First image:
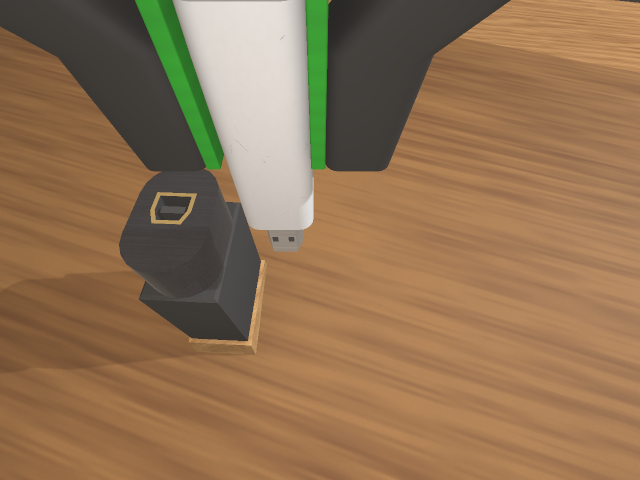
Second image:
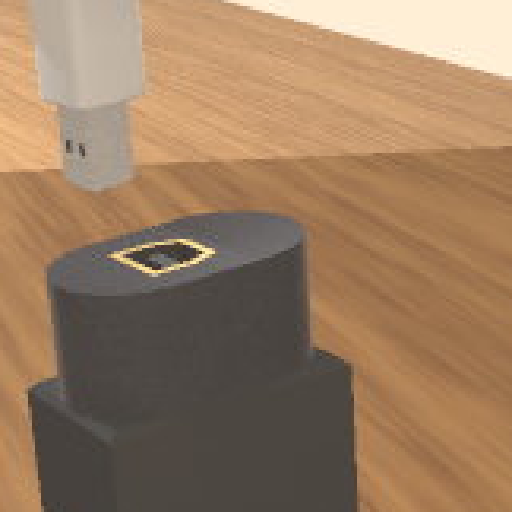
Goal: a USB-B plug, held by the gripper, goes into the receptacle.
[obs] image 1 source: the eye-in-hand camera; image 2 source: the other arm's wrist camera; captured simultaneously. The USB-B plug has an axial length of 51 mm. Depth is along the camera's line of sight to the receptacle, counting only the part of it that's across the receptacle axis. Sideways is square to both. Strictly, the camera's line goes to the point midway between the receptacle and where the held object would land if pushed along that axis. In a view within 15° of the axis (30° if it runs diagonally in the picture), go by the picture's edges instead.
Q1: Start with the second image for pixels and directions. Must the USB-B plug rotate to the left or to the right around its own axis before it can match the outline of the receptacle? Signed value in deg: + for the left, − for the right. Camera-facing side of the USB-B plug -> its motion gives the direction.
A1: 3
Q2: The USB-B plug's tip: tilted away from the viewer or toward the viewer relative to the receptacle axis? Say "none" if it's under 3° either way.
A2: none
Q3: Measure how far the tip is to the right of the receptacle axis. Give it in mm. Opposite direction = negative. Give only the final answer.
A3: -7
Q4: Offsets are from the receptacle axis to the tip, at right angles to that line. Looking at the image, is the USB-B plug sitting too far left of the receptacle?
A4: Yes
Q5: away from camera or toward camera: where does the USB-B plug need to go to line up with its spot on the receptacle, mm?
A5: toward camera, 31 mm
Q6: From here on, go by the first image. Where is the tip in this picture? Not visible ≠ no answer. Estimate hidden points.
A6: (286, 238)
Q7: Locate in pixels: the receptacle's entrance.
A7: (171, 207)
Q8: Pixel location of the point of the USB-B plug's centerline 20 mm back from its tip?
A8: (277, 182)
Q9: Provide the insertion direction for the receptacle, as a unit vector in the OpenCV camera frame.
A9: [0.00, 0.52, 0.85]
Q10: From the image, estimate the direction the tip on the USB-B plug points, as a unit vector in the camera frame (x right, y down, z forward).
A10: [0.00, 0.52, 0.85]
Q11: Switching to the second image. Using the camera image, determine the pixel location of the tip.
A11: (102, 181)
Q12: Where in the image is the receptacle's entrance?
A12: (165, 255)
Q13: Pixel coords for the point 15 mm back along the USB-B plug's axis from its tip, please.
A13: (91, 75)
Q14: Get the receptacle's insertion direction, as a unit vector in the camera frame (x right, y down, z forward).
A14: [0.14, 0.90, 0.41]
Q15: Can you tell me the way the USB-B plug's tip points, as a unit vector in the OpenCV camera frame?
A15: [0.14, 0.90, 0.41]
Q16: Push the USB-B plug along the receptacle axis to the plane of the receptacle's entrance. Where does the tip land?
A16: (102, 188)
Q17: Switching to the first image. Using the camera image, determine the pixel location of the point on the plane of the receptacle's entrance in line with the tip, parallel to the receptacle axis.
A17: (287, 240)
